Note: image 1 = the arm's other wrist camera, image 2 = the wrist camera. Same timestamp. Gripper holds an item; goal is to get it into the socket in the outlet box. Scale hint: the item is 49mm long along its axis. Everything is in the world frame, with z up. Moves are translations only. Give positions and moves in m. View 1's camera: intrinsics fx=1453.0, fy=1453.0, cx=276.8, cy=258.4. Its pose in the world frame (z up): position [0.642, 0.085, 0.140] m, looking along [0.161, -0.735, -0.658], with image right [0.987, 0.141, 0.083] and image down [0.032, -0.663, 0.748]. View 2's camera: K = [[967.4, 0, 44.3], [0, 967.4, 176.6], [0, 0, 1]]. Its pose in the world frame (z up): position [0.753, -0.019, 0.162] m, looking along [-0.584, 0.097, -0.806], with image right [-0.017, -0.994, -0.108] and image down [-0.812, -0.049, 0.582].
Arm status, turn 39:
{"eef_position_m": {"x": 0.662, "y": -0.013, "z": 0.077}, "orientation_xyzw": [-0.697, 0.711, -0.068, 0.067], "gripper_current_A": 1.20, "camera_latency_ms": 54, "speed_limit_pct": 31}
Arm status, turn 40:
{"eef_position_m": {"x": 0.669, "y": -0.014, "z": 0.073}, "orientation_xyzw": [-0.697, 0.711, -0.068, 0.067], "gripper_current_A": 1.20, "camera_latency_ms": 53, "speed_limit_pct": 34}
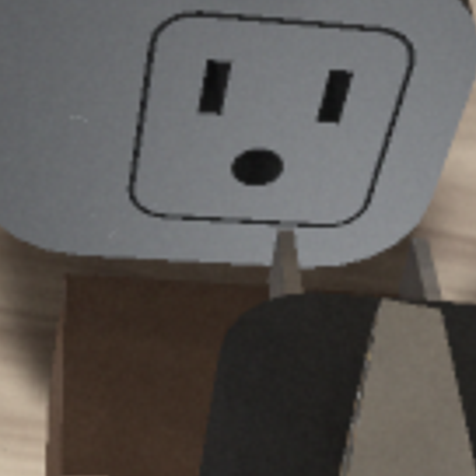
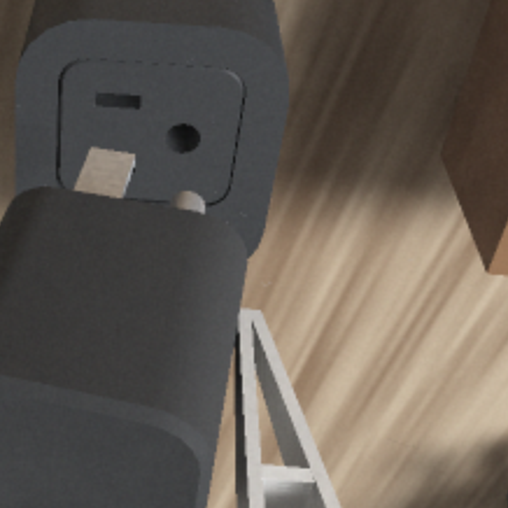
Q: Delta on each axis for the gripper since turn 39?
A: {"x": 0.007, "y": -0.001, "z": -0.004}

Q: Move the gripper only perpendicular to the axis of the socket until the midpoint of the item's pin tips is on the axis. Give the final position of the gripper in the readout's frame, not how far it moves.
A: {"x": 0.664, "y": -0.014, "z": 0.073}

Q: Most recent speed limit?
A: 34%
